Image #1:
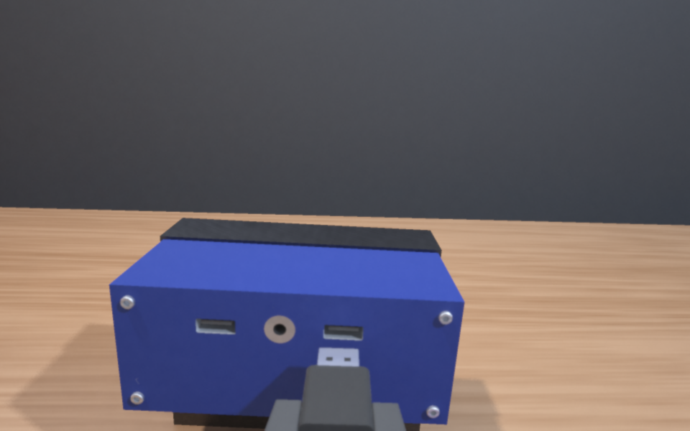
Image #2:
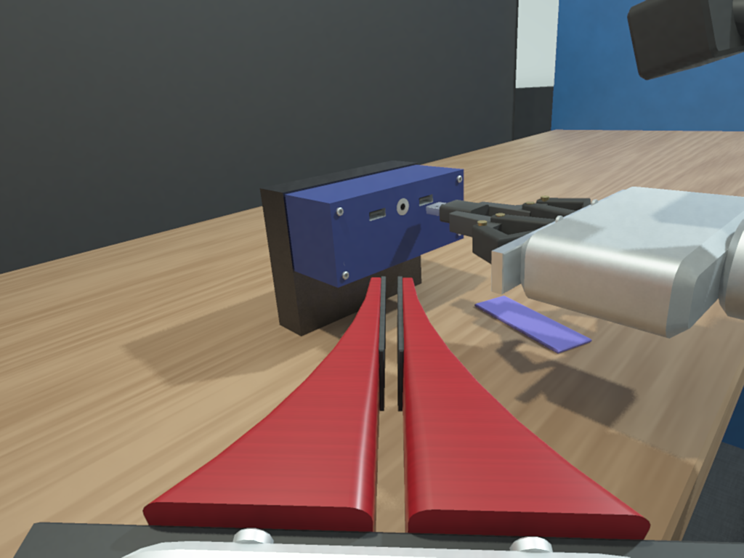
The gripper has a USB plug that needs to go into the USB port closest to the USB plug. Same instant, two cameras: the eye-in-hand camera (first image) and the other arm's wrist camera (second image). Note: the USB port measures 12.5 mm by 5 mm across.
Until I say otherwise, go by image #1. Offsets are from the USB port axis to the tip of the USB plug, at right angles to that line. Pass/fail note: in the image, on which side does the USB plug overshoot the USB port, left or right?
Left
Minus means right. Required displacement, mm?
-1.4 mm
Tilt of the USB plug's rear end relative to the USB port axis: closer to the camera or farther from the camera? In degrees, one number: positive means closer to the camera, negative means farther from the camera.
0
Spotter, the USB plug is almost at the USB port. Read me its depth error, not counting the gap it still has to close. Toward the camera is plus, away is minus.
-3.8 mm
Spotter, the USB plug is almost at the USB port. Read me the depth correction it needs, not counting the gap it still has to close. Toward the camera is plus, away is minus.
+3.8 mm
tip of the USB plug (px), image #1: x=338, y=354
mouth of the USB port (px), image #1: x=343, y=332
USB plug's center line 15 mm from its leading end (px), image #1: x=337, y=386
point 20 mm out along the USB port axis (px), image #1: x=342, y=372
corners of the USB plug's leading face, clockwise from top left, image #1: x=319, y=347, x=358, y=348, x=357, y=361, x=318, y=360
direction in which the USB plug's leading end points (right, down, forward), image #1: [0.01, -0.29, 0.96]
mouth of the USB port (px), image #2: x=426, y=200
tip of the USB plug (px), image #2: x=432, y=207
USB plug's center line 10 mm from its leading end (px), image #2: x=445, y=210
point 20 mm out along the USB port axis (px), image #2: x=452, y=204
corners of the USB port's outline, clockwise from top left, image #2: x=418, y=197, x=432, y=194, x=432, y=201, x=419, y=206
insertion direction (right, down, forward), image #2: [-0.67, -0.22, 0.71]
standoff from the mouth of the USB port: 6.2 mm
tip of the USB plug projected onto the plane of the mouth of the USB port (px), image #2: x=424, y=206
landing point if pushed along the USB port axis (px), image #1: x=338, y=342
